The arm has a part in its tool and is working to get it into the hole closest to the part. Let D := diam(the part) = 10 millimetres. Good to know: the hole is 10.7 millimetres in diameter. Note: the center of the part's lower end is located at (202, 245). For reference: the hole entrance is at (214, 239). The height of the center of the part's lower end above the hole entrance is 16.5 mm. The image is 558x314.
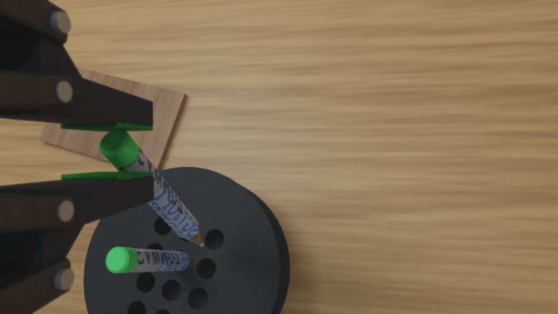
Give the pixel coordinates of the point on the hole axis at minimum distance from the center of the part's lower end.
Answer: (202, 237)
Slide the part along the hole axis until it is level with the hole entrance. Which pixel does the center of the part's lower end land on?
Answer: (214, 247)
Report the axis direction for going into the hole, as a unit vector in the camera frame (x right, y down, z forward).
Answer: [0.20, 0.24, 0.95]
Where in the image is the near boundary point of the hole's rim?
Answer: (224, 240)
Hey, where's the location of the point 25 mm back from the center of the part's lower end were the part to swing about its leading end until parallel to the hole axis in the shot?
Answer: (180, 243)
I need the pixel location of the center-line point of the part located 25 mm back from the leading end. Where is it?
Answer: (184, 224)
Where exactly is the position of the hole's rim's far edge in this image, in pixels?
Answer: (204, 238)
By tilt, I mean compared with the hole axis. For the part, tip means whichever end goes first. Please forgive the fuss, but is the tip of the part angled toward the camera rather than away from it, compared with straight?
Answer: Yes
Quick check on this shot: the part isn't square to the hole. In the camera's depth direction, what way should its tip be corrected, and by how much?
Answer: Away from the camera, 2°
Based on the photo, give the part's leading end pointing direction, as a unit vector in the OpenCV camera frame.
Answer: [0.17, 0.55, 0.82]
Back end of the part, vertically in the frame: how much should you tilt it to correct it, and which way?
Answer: 19°, down
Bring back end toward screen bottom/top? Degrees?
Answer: Toward screen bottom, 19°
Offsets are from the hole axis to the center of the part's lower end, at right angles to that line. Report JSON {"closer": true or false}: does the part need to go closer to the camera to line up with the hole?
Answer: {"closer": false}
